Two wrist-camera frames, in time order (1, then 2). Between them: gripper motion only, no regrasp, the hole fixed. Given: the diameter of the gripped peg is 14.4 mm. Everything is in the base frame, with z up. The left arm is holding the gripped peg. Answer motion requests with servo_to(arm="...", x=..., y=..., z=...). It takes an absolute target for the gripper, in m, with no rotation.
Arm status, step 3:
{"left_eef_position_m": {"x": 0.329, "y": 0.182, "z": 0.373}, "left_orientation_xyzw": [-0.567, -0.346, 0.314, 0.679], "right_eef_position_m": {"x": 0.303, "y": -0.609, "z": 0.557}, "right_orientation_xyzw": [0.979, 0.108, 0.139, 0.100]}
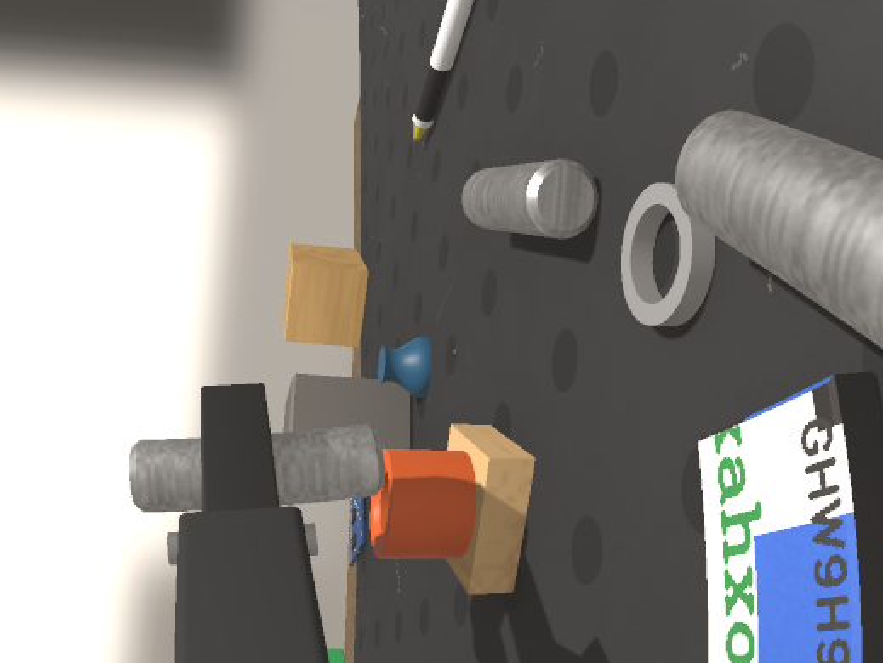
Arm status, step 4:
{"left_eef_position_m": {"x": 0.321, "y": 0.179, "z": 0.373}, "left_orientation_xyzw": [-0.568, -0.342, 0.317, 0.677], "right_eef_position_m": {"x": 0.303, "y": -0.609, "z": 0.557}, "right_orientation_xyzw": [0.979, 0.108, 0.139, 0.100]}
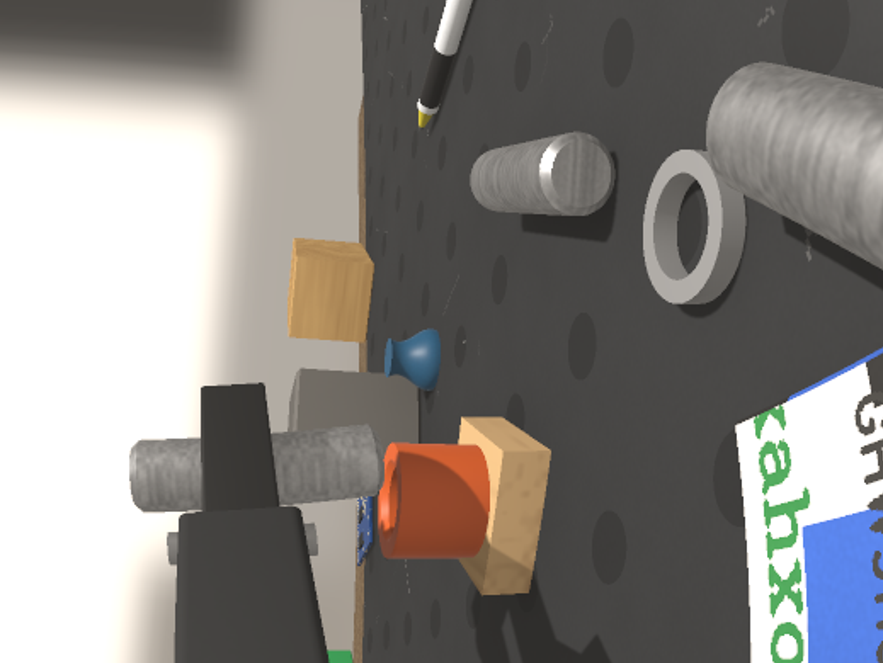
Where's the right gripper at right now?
{"x": 0.303, "y": -0.609, "z": 0.557}

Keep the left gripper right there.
servo_to(arm="left", x=0.321, y=0.179, z=0.373)
